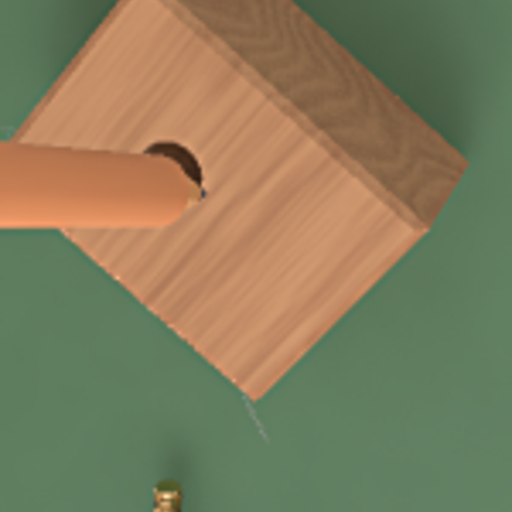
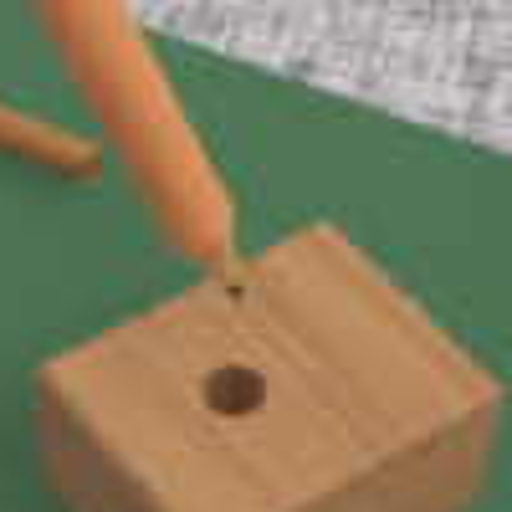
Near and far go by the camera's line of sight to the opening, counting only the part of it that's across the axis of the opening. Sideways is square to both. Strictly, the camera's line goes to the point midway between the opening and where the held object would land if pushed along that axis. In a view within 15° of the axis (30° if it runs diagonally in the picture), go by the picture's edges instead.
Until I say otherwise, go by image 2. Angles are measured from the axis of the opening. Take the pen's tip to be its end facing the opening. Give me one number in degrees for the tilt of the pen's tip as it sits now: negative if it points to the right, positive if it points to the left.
-25°

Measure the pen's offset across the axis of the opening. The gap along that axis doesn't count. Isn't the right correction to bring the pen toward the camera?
Yes

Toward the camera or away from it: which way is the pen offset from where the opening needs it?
Away

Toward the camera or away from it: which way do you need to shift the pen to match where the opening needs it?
Toward
